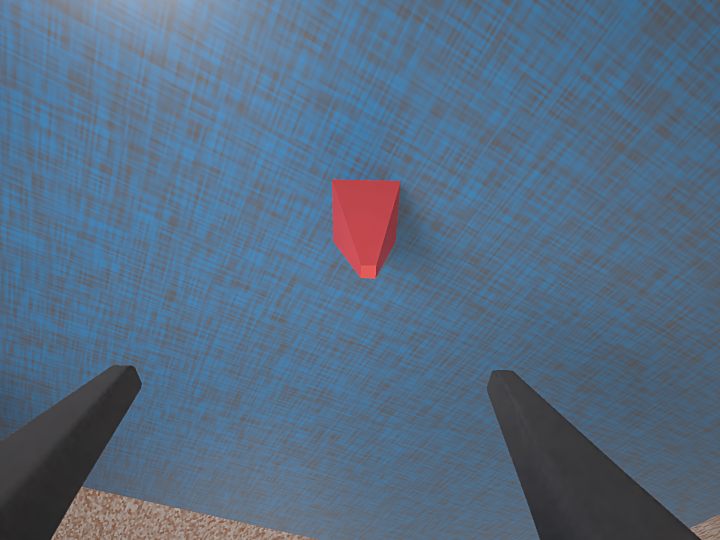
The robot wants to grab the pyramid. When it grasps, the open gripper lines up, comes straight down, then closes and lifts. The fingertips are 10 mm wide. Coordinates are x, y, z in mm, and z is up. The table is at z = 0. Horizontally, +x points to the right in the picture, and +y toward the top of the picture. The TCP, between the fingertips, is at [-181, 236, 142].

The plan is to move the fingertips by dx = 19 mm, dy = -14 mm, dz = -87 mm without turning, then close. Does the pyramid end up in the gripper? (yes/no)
yes

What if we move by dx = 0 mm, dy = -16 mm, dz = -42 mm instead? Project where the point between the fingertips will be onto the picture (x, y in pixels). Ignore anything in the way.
[328, 323]

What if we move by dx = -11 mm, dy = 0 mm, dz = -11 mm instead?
[281, 349]

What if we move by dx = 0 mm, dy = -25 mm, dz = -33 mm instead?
[328, 356]
